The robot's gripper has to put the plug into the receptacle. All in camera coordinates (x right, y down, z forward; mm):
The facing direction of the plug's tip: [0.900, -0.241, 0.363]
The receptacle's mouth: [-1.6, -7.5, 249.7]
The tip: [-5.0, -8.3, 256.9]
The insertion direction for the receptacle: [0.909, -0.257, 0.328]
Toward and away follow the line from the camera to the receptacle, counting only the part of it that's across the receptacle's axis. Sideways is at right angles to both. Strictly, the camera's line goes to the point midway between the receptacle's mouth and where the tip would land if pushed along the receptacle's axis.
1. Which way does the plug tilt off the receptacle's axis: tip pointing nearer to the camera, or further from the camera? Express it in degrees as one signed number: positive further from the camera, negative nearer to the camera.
2
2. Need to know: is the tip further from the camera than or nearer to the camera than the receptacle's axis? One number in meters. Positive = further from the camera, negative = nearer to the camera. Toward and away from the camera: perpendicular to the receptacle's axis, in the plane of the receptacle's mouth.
0.008
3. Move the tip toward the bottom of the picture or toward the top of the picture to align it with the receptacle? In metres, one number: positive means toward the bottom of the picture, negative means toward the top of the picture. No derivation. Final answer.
0.001
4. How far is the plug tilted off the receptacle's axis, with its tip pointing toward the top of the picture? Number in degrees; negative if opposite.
-1
